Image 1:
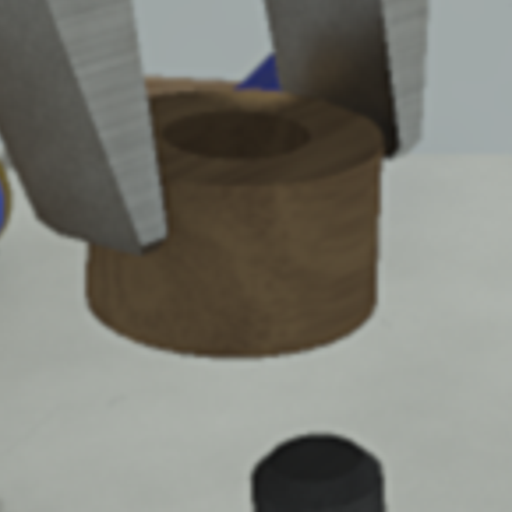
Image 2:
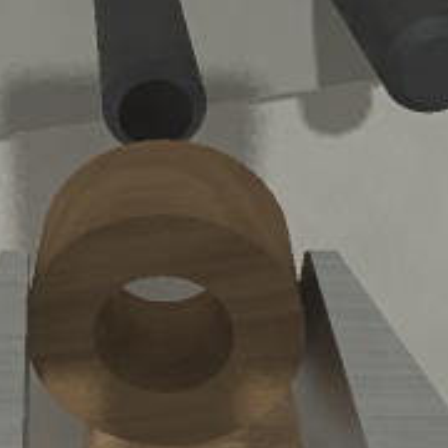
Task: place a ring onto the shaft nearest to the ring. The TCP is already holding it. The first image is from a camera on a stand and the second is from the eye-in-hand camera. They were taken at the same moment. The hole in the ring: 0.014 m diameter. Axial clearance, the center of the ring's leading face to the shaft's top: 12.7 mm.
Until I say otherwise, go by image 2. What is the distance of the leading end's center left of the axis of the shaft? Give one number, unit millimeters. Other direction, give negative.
2
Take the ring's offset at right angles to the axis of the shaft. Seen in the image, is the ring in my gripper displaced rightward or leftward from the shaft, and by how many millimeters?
Leftward, 2 mm
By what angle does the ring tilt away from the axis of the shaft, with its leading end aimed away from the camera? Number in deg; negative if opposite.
3
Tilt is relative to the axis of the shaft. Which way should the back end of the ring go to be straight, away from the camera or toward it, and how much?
Away from the camera, 3 degrees.
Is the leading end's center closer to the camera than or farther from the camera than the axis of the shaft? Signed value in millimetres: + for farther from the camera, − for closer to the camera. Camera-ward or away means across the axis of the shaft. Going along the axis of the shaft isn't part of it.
11
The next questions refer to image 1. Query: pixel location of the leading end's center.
[231, 297]
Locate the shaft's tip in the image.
[315, 456]
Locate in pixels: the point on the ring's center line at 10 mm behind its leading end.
[234, 198]
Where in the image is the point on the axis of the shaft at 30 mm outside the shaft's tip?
[295, 154]
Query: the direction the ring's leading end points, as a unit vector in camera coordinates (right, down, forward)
[-0.03, 0.98, 0.18]
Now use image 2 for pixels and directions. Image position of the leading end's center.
[164, 249]
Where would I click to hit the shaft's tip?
[155, 113]
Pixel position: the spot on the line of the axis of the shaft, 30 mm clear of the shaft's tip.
[180, 256]
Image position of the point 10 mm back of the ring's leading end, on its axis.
[163, 299]
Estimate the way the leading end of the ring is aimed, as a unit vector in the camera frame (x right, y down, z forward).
[0.09, -0.43, 0.90]
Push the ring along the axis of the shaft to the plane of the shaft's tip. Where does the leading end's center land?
[155, 191]
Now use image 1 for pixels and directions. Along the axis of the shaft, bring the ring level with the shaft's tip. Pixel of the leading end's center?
[240, 419]
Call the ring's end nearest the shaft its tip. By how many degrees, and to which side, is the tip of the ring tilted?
5° to the left
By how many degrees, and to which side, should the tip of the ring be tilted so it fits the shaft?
5° to the right
